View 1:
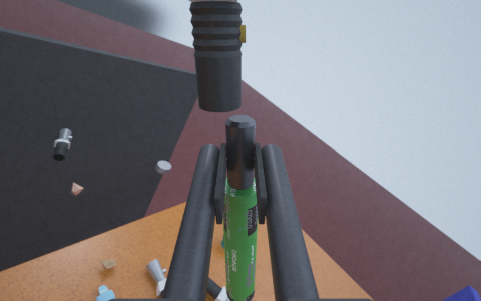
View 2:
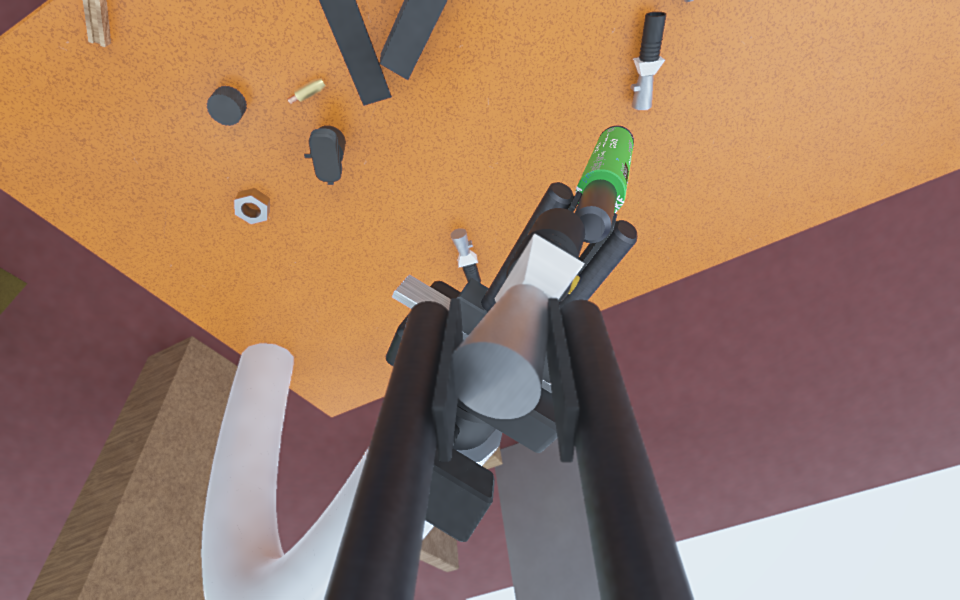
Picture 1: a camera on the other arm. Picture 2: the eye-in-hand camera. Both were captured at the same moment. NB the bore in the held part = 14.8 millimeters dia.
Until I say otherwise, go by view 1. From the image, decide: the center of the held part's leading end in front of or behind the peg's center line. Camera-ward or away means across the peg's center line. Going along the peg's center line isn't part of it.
in front
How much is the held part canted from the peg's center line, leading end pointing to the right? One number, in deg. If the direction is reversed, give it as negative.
0
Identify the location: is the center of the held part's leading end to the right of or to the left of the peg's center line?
left
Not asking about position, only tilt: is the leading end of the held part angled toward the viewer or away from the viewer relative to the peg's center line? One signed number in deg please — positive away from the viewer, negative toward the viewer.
0
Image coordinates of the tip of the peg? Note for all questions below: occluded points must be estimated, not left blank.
(240, 118)
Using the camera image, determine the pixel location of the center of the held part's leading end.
(220, 105)
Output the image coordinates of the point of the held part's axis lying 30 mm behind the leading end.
(216, 28)
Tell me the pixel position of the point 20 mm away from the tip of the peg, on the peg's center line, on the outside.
(240, 75)
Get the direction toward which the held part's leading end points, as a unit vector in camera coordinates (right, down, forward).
[0.00, 0.88, 0.48]
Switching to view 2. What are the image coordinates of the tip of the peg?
(590, 227)
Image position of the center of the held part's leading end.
(558, 232)
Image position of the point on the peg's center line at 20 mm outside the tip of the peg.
(583, 249)
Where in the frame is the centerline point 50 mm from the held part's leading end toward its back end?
(527, 302)
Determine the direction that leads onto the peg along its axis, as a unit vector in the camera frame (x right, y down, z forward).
[0.31, -0.50, 0.81]
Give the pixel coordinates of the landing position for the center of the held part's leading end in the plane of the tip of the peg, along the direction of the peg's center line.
(562, 224)
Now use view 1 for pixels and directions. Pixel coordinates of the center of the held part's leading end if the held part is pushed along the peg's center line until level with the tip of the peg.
(220, 122)
